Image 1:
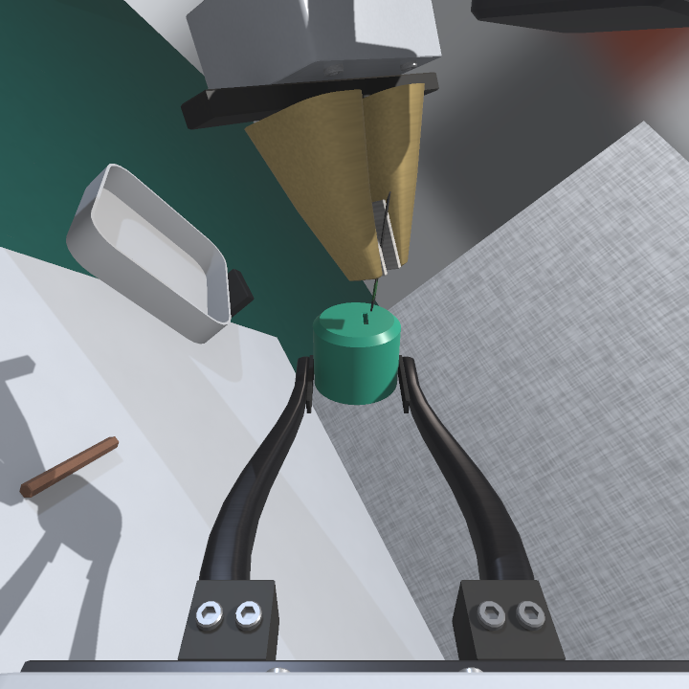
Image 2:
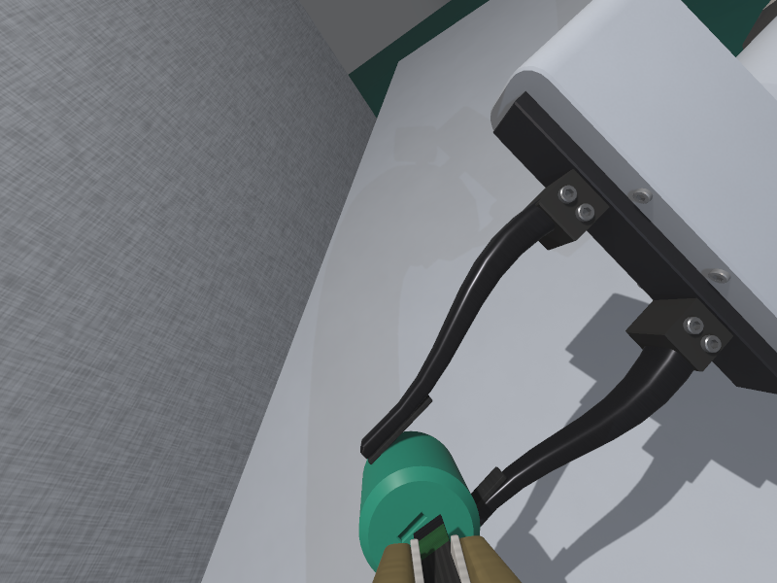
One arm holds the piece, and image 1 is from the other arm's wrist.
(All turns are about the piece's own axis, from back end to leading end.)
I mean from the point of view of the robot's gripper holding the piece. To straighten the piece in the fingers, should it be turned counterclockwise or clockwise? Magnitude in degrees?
clockwise, 29°

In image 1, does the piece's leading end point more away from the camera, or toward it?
away

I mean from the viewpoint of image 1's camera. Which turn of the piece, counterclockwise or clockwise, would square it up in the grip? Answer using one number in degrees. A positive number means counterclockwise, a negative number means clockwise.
-29

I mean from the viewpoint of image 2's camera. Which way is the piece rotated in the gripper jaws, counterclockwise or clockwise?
counterclockwise

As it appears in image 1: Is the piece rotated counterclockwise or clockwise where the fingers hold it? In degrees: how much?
counterclockwise, 29°
